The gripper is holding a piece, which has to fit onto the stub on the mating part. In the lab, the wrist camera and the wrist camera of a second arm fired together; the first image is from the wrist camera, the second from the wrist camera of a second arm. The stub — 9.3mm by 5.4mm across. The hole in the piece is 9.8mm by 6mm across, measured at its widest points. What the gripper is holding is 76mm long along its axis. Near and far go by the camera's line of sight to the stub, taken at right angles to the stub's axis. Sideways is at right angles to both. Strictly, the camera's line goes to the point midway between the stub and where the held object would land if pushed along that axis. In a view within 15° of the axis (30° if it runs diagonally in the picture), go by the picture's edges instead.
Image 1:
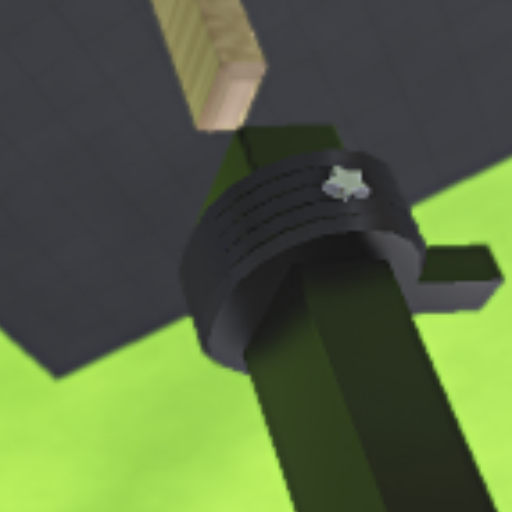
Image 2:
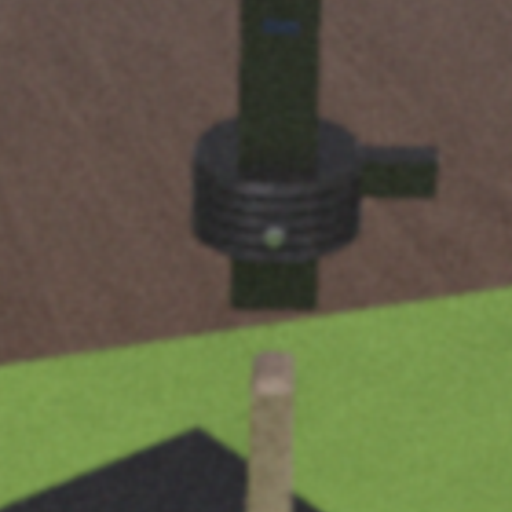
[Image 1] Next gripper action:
It's lined up and straight, so push it straight on.

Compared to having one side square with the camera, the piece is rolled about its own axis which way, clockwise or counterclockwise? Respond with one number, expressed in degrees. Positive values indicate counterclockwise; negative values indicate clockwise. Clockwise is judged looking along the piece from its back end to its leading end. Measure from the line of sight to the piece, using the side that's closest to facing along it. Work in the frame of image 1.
-34
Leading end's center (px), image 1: [261, 177]
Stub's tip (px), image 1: [233, 105]
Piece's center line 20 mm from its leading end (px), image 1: [316, 321]
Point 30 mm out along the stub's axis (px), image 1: [312, 310]
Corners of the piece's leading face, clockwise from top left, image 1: [236, 125], [336, 121], [283, 224], [192, 227]
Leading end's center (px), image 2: [275, 283]
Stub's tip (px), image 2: [273, 364]
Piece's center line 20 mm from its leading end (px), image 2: [278, 134]
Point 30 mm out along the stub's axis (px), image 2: [278, 145]
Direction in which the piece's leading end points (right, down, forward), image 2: [-0.05, 0.95, 0.31]
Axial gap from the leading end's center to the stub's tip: 11 mm
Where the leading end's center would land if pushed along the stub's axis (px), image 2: [273, 364]
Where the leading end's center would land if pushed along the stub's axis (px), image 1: [233, 105]
